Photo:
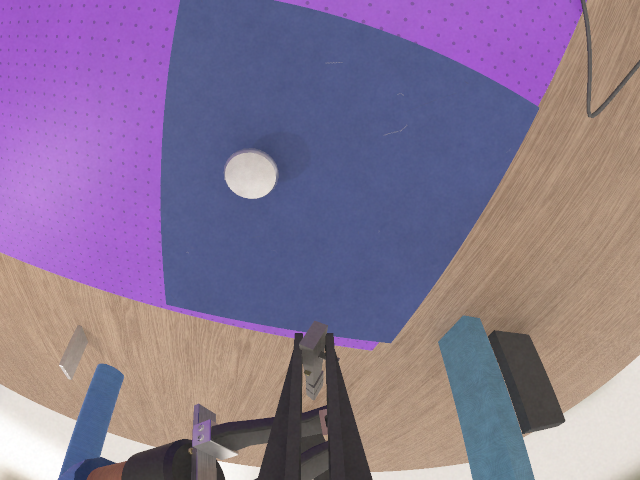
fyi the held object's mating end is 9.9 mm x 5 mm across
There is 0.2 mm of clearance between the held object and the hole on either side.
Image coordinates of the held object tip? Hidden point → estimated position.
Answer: (314, 391)
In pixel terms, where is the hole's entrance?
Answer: (330, 420)
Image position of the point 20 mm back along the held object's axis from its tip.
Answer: (313, 367)
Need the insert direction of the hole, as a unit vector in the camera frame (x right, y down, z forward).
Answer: [0.17, 0.84, 0.52]
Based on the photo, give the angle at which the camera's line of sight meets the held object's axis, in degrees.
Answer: 30
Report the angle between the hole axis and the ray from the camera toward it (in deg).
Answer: 27
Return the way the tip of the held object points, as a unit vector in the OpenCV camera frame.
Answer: [-0.01, 0.83, 0.56]
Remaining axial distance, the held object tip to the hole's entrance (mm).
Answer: 26 mm
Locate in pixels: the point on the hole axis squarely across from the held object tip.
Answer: (322, 396)
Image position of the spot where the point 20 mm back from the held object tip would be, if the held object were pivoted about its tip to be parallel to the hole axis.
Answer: (305, 366)
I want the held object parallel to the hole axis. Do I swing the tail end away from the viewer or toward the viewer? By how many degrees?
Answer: 5° away
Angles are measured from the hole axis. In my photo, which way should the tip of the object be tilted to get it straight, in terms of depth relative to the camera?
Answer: Toward the camera
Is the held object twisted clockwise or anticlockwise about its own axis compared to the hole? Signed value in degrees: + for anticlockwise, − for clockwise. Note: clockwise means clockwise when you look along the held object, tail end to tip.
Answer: -34
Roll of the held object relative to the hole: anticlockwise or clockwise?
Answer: Clockwise
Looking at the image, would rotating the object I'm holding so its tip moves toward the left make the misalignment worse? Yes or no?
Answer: Yes
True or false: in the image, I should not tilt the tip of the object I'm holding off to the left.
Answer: True
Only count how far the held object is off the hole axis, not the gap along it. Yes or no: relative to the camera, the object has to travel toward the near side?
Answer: Yes
